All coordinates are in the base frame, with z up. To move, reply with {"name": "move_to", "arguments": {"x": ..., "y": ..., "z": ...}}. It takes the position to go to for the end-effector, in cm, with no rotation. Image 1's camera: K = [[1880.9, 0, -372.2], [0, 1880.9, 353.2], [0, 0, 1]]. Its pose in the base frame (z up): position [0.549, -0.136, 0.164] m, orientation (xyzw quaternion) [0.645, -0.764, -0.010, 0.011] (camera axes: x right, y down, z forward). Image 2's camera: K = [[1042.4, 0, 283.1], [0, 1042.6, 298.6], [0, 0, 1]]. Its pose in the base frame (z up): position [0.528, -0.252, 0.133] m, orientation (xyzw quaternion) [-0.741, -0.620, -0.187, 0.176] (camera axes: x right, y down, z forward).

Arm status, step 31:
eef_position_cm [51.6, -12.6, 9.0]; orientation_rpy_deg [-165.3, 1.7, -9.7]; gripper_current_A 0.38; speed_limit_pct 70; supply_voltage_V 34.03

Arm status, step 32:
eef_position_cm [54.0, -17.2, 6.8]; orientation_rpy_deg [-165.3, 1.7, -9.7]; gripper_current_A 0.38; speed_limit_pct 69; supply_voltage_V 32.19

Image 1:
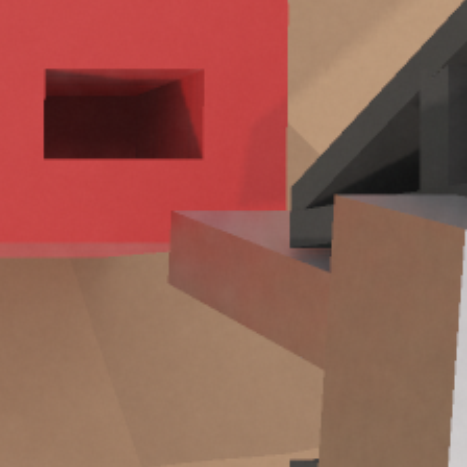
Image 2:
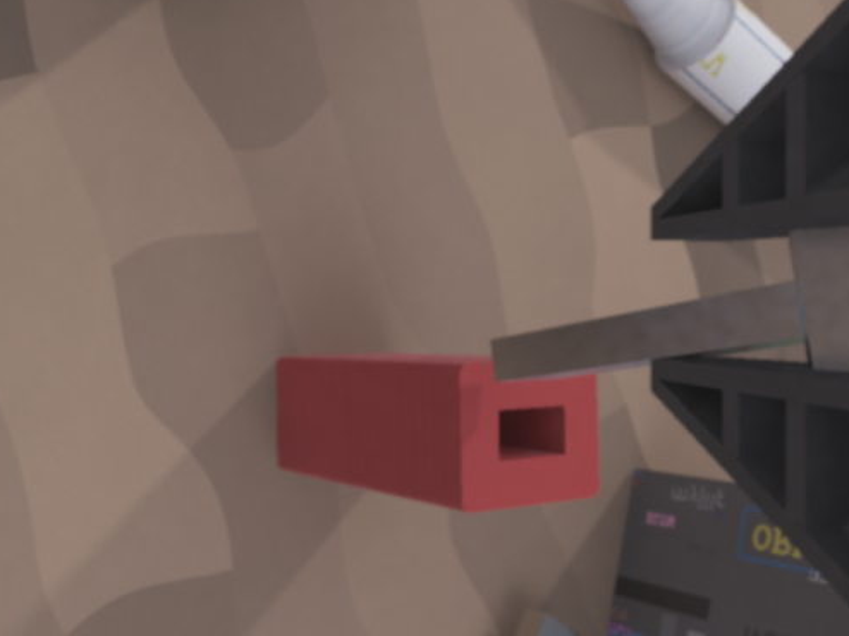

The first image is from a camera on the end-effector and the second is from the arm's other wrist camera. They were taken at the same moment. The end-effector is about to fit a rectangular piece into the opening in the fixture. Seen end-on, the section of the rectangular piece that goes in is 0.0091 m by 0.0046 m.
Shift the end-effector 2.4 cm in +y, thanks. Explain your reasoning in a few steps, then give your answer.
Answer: Now at [54.0, -17.2, 6.8]
Move by [0.0, 2.4, 0.0]
x: 54.0 + 0.0 = 54.0
y: -17.2 + 2.4 = -14.8
z: 6.8 + 0.0 = 6.8
=> {"name": "move_to", "arguments": {"x": 54.0, "y": -14.8, "z": 6.8}}
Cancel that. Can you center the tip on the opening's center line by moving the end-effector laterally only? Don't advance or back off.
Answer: {"name": "move_to", "arguments": {"x": 55.0, "y": -16.7, "z": 6.8}}
